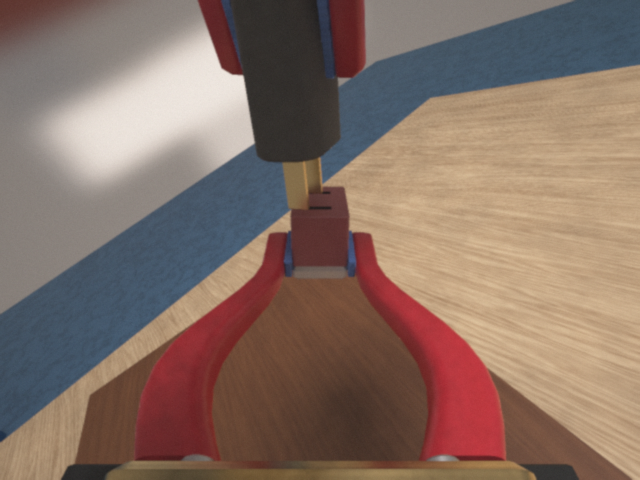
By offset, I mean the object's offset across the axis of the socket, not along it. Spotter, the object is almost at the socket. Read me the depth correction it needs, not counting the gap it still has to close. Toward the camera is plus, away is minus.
-3 mm

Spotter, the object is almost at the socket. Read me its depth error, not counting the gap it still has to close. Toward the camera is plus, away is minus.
+3 mm

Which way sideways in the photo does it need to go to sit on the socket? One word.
right

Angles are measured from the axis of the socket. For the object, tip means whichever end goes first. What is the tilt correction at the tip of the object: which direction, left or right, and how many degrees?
Left, 4°

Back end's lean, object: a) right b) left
b

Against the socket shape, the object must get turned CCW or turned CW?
CCW

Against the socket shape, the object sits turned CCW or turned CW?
CW

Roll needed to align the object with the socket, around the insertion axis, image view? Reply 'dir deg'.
ccw 19
